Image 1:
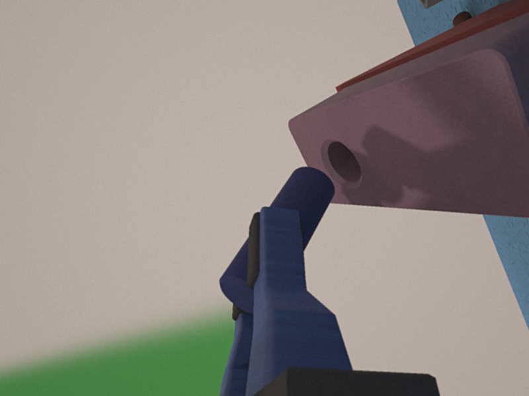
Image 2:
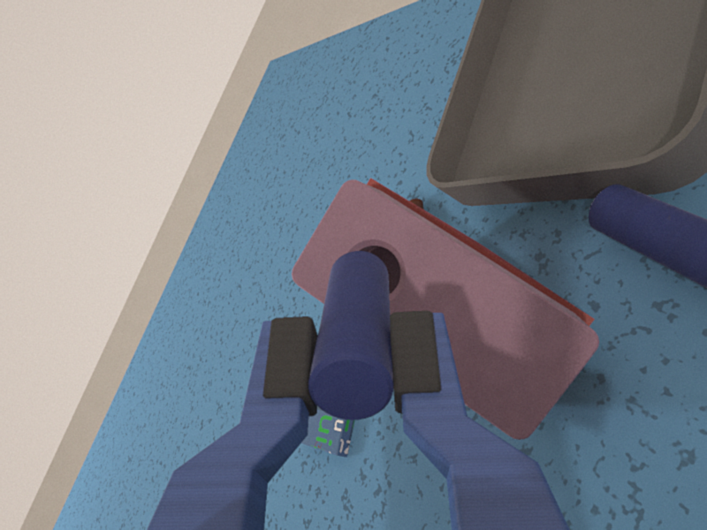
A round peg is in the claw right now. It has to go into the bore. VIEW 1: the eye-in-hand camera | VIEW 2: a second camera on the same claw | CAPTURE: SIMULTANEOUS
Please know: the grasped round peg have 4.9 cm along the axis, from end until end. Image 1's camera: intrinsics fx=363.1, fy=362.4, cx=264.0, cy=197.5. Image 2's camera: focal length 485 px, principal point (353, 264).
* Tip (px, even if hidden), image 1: (313, 183)
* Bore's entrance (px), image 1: (340, 164)
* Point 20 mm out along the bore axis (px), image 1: (297, 192)
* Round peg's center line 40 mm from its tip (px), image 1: (259, 272)
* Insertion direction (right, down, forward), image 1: [0.79, -0.51, 0.33]
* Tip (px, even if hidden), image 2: (359, 276)
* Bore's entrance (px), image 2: (372, 272)
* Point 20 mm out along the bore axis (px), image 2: (355, 277)
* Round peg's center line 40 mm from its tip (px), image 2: (352, 362)
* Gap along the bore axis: 12.8 mm
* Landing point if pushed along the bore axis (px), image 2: (370, 273)
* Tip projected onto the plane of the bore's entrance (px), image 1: (339, 166)
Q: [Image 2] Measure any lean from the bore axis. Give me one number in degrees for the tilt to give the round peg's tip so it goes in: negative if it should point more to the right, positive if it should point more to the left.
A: -12°
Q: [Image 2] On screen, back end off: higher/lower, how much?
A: Lower, 23°
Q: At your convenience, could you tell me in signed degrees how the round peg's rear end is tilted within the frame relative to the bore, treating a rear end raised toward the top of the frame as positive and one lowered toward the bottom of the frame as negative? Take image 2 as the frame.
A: -23°
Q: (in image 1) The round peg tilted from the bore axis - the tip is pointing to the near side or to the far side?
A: Far side
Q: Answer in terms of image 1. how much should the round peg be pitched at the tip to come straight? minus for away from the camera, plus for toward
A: +19°
